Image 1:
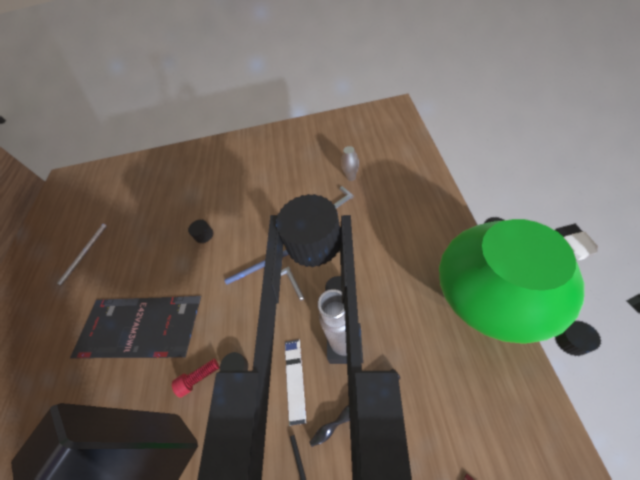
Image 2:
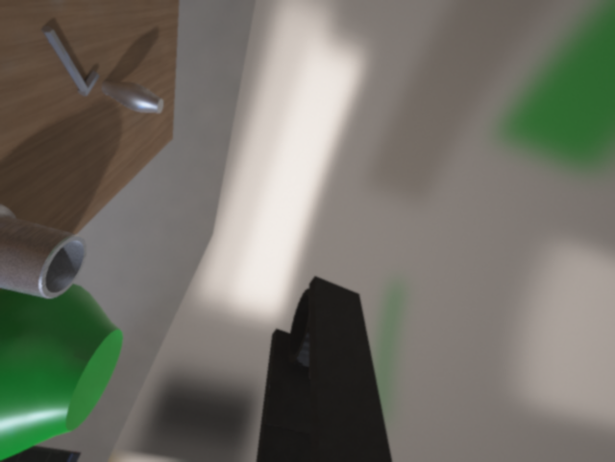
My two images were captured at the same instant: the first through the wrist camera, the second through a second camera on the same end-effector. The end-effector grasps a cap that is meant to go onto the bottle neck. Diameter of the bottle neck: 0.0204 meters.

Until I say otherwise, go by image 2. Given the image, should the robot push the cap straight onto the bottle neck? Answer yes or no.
Yes. It's lined up and straight, so push it straight on.
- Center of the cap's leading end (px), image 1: (314, 242)
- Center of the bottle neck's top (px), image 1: (332, 303)
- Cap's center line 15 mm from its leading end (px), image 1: (308, 223)
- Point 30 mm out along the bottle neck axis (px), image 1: (326, 284)
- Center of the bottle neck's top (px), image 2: (66, 266)
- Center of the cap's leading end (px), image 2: (299, 323)
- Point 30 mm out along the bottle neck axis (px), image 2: (165, 290)
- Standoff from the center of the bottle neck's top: 77 mm
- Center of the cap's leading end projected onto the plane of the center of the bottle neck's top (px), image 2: (66, 266)
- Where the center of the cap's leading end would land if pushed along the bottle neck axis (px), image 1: (332, 303)
